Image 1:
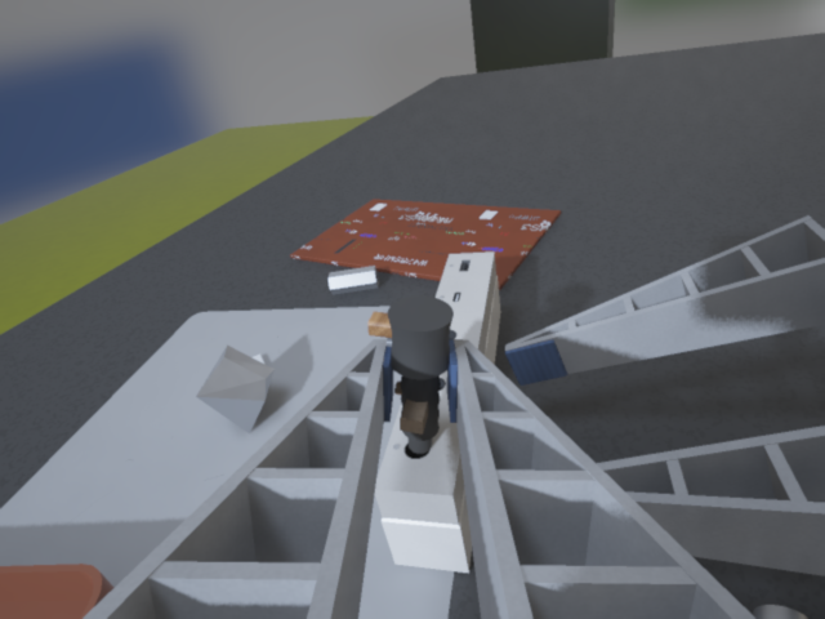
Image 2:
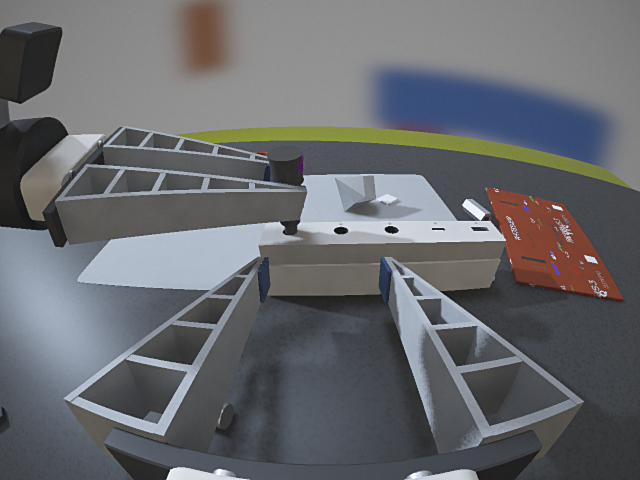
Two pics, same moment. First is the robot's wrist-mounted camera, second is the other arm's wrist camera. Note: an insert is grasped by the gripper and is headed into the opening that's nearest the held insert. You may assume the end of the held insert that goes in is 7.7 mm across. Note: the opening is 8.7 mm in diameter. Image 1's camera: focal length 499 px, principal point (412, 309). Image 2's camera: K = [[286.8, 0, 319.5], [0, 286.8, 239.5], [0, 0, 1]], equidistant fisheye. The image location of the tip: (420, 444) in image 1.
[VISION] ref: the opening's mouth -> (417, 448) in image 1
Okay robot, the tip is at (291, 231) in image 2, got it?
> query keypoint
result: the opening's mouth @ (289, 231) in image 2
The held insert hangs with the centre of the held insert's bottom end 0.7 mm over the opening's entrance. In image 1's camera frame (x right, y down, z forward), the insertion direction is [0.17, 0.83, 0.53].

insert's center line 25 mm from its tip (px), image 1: (420, 385)
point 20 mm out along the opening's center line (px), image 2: (286, 201)
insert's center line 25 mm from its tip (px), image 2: (288, 195)
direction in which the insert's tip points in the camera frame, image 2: [0.00, 0.73, 0.68]
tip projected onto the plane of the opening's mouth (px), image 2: (291, 232)
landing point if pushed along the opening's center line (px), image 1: (420, 446)

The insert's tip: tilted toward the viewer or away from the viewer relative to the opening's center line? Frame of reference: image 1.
away

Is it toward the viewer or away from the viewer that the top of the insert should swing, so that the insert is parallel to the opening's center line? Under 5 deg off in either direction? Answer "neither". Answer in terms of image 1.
neither

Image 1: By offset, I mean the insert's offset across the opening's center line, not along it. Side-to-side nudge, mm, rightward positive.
-1.1 mm
